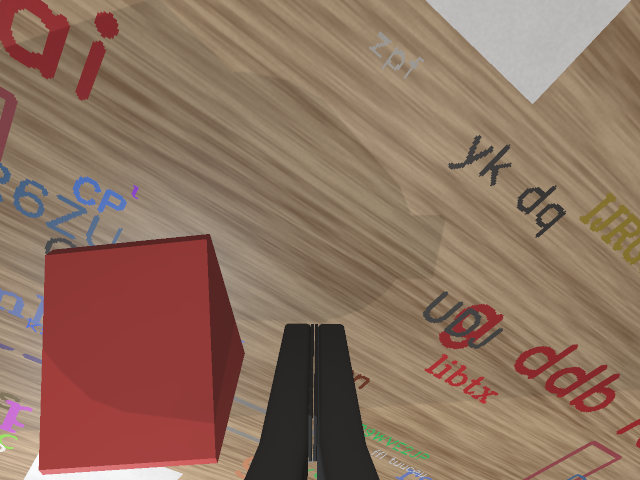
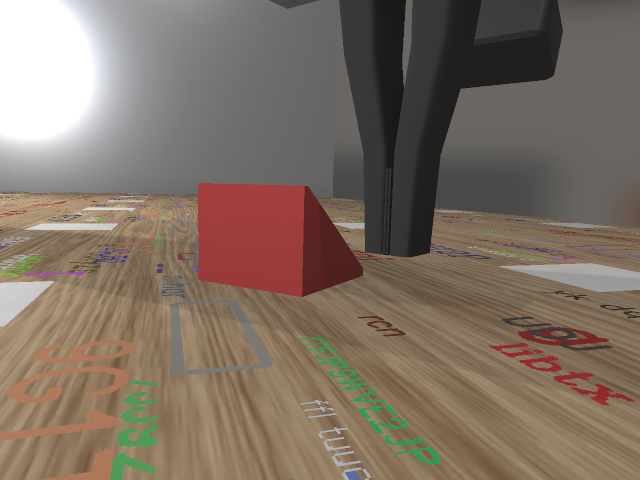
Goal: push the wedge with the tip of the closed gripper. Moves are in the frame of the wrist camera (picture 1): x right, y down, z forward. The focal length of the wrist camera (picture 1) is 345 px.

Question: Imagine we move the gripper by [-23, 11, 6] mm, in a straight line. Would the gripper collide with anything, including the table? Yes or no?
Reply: Yes

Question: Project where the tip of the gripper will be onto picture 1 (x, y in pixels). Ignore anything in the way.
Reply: [230, 380]

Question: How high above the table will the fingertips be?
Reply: 14 mm
